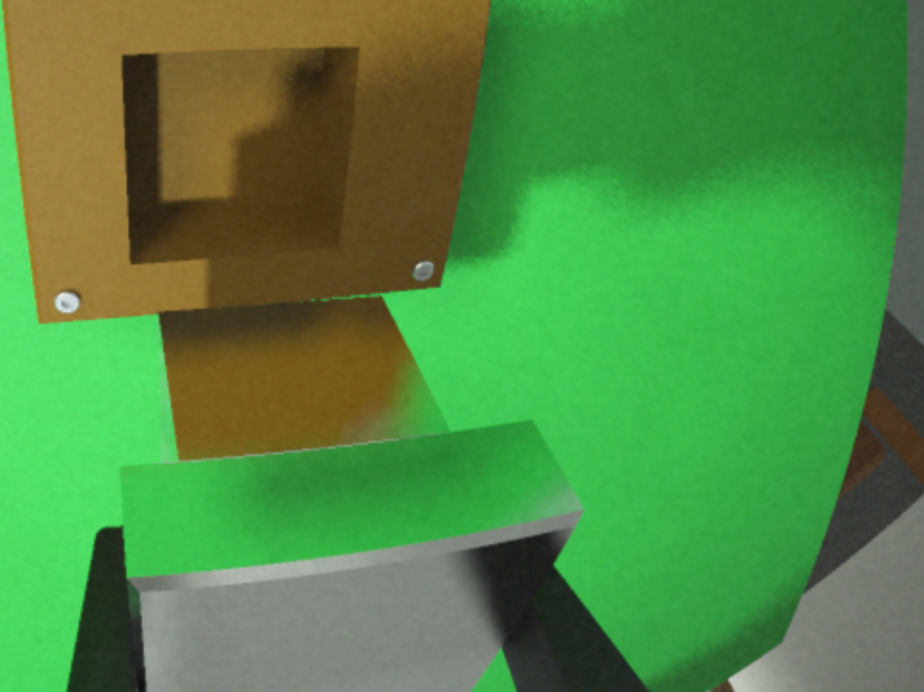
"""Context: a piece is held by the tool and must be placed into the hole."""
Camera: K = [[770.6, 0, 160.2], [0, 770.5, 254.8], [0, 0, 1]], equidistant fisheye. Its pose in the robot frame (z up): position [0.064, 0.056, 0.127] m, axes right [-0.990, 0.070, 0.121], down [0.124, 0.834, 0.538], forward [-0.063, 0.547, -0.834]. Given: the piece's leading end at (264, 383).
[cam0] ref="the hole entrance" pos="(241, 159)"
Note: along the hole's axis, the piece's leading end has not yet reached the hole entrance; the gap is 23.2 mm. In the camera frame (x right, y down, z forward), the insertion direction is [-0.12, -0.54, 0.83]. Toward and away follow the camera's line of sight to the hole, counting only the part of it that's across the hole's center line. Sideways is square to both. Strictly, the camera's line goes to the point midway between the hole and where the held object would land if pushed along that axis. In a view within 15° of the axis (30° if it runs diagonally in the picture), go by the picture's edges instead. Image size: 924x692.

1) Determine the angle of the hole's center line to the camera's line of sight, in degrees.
29 deg
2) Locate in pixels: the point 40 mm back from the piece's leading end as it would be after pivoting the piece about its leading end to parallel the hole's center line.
(337, 610)
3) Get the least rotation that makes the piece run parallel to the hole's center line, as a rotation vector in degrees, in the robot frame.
[0, -2, 0]
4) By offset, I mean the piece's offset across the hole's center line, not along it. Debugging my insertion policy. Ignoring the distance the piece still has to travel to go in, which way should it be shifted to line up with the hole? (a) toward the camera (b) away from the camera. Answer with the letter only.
a
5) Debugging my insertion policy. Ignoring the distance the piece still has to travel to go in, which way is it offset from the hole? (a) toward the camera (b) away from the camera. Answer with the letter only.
b
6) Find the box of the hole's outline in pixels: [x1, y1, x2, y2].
[121, 46, 360, 265]
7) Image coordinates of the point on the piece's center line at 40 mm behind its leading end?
(326, 613)
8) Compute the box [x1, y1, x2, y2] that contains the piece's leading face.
[164, 297, 372, 458]
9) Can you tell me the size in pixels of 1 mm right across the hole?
6.4
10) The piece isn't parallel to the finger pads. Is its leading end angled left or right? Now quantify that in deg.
0 deg
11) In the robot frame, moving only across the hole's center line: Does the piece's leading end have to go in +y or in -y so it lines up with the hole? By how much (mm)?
-y, 25.9 mm
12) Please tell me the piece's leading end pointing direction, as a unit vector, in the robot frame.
[-0.03, -0.01, -1.00]
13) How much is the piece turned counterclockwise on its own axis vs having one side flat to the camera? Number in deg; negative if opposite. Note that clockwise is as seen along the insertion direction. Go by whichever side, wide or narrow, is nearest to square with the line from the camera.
-15
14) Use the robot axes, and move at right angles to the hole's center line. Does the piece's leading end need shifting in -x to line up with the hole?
yes
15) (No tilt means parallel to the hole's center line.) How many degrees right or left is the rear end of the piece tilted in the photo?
2° left.
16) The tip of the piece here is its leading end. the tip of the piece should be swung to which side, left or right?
left
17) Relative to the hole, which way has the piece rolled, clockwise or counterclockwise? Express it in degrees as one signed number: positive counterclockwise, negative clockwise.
0
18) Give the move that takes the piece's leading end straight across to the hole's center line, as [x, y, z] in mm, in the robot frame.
[-1.6, -25.9, 0.0]
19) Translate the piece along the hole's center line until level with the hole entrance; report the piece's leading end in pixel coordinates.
(234, 294)
